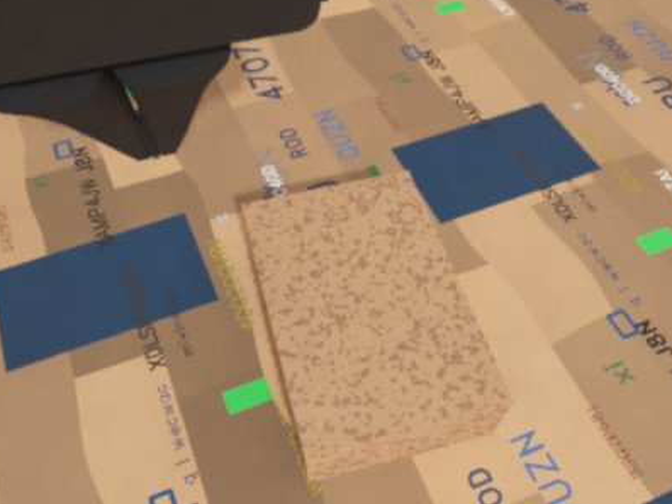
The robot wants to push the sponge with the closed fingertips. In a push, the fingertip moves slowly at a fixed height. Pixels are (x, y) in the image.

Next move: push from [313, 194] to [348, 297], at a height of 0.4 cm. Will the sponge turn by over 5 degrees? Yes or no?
No
